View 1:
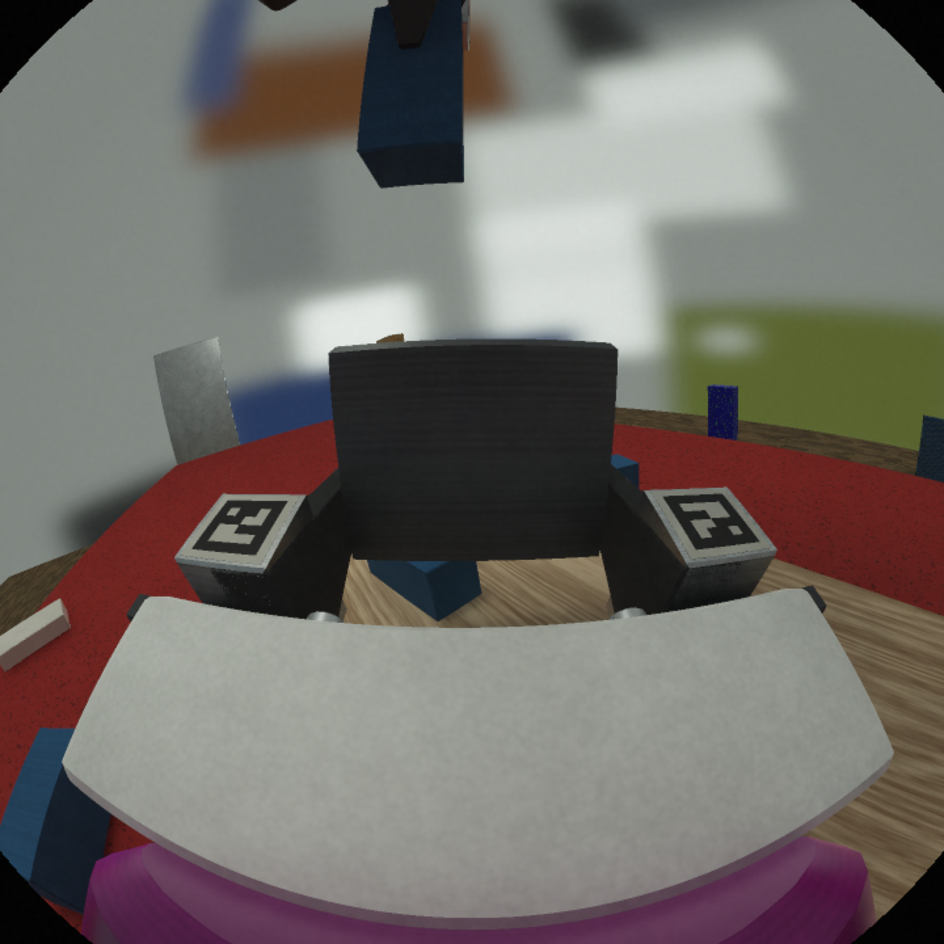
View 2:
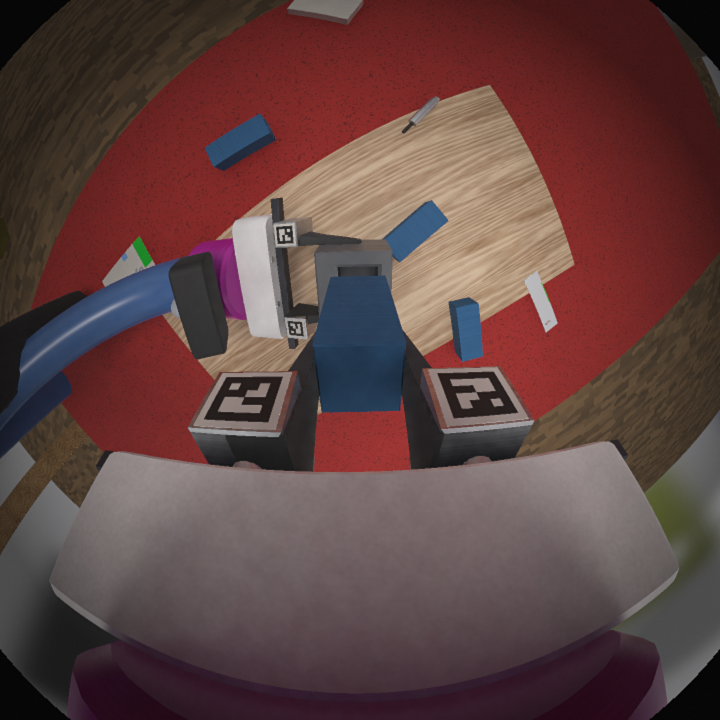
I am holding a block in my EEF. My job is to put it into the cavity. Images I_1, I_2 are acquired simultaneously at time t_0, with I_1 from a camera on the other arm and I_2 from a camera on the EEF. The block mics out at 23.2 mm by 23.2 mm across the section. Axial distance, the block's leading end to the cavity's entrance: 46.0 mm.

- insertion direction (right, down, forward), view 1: [0.01, 0.95, 0.32]
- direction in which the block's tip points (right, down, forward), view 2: [-0.01, -0.55, 0.83]
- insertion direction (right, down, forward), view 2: [-0.01, -0.55, 0.84]
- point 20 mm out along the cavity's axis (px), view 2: (358, 298)
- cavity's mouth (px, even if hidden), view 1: (454, 341)
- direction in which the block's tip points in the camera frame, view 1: [0.01, 0.95, 0.32]
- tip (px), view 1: (415, 167)
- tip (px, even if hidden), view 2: (358, 300)
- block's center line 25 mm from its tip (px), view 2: (359, 326)
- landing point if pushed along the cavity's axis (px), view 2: (357, 272)
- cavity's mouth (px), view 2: (358, 286)
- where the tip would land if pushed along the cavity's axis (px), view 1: (416, 343)
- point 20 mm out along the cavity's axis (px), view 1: (453, 259)
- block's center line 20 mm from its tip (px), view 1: (417, 108)
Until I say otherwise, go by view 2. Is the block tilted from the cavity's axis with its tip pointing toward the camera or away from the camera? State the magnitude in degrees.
0°
